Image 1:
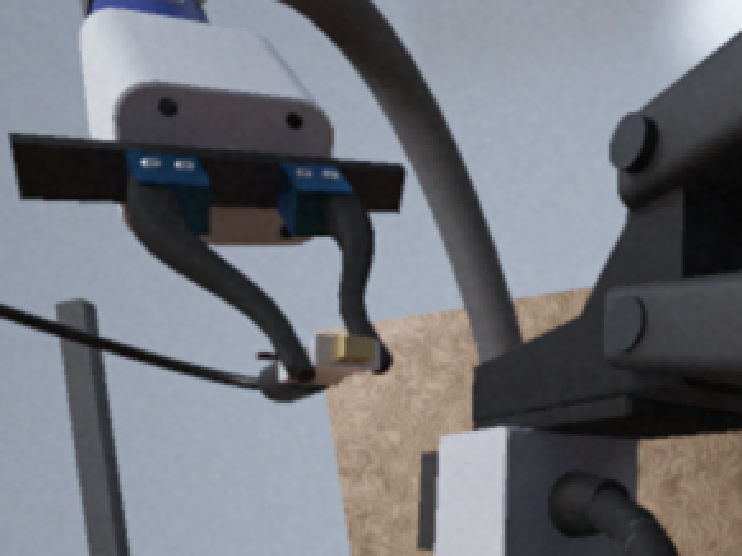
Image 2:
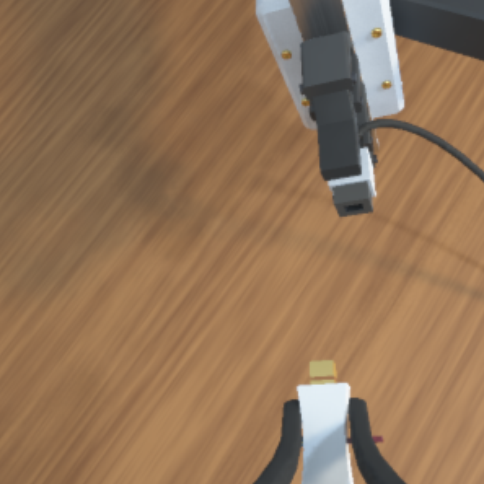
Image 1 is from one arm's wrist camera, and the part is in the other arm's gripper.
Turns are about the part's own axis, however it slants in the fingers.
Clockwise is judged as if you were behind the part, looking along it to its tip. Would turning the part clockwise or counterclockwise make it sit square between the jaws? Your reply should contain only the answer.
Clockwise

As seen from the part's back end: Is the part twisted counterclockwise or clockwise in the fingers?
Counterclockwise
